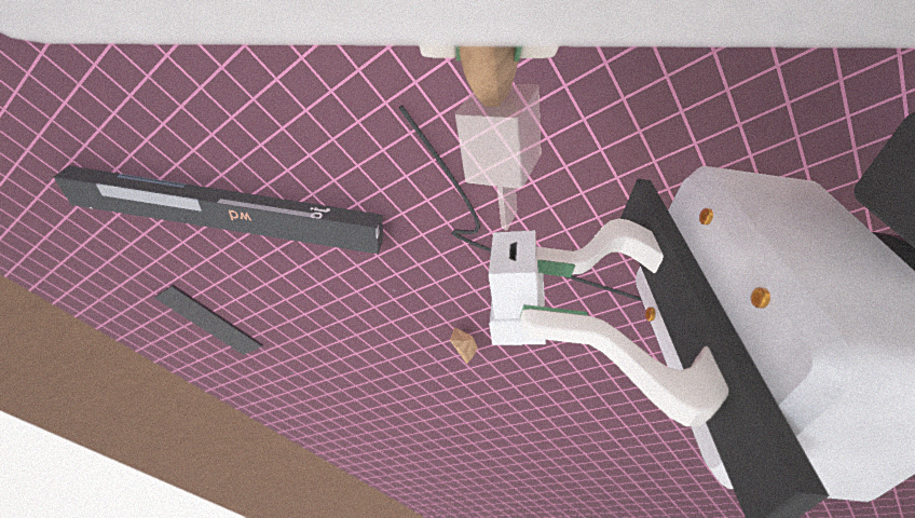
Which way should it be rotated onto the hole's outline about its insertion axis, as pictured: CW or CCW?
CCW
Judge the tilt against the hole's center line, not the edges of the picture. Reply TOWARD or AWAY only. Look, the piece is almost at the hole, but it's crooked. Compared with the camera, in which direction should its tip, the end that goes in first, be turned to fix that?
TOWARD
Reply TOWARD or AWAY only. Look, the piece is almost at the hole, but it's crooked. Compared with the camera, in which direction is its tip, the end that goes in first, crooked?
AWAY
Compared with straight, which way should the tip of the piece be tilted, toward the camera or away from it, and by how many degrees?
Toward the camera, 3.9°
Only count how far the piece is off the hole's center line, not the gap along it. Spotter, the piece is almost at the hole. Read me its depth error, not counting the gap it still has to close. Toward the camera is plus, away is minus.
+3.8 mm
